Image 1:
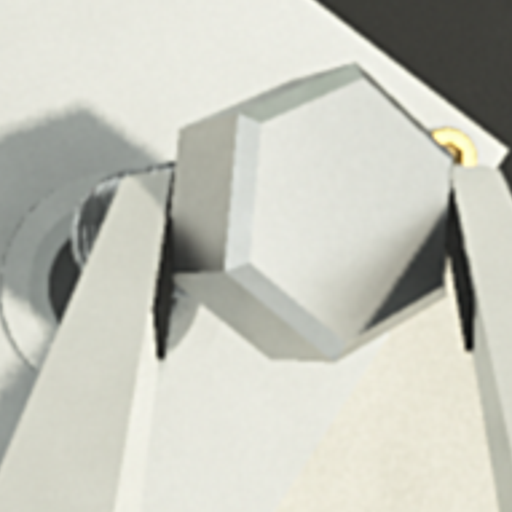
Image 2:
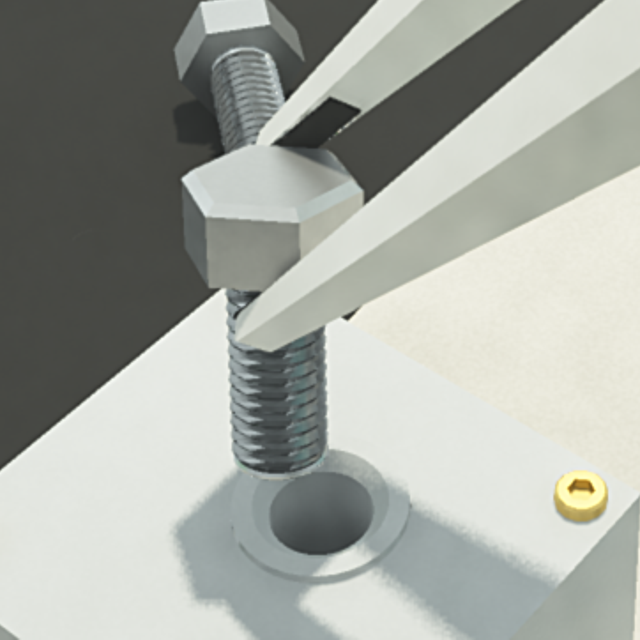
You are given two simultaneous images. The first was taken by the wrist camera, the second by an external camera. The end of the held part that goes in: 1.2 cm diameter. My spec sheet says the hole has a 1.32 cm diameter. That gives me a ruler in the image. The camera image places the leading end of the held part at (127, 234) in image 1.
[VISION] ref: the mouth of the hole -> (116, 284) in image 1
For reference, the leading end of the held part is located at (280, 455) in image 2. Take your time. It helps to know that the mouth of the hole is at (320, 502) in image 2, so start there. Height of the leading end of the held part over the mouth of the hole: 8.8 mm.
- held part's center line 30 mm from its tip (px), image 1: (296, 214)
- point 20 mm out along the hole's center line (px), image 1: (145, 279)
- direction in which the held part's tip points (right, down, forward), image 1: [-0.54, 0.14, 0.83]
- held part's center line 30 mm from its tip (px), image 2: (273, 235)
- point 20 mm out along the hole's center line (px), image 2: (310, 394)
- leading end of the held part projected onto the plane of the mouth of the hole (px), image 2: (285, 502)
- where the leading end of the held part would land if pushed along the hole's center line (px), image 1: (116, 239)

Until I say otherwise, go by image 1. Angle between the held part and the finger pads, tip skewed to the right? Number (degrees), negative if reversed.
-32

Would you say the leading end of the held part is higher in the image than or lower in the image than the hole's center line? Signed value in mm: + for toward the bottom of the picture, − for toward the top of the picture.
-4.4

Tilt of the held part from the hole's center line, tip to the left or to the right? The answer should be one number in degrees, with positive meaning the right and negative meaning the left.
-17

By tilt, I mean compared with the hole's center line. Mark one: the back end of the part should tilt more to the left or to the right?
left
